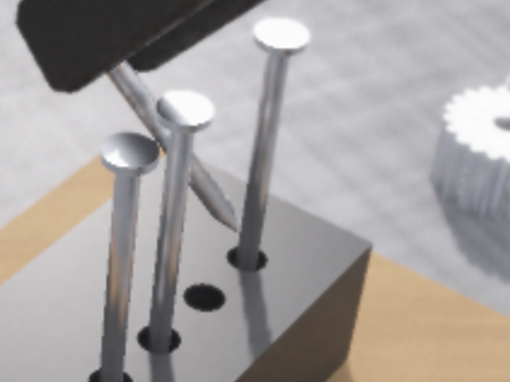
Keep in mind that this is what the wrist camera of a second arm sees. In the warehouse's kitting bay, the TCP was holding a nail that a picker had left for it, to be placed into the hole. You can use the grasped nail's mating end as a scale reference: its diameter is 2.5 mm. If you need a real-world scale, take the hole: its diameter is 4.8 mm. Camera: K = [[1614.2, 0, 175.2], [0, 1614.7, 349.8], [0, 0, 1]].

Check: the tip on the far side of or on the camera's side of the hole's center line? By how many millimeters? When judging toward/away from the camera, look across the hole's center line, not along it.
1.6 mm to the camera's side
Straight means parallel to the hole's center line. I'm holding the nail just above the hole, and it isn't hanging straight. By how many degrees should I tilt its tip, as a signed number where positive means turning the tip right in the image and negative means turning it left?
-32°
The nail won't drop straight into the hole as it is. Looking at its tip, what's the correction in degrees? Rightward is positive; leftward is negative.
-32°
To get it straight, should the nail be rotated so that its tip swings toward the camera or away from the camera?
Toward the camera
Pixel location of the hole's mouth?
[204, 297]
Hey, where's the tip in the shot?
[238, 231]
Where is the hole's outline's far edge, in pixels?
[206, 283]
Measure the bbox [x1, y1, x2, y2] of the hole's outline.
[183, 283, 225, 311]
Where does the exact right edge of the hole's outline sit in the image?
[225, 300]
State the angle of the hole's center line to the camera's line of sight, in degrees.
49
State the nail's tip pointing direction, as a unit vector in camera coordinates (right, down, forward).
[0.47, 0.55, 0.69]
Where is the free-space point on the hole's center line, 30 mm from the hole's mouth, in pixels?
[234, 68]
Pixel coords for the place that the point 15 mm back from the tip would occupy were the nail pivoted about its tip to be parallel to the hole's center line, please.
[255, 114]
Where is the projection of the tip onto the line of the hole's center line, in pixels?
[214, 219]
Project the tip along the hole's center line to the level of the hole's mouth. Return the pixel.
[226, 310]
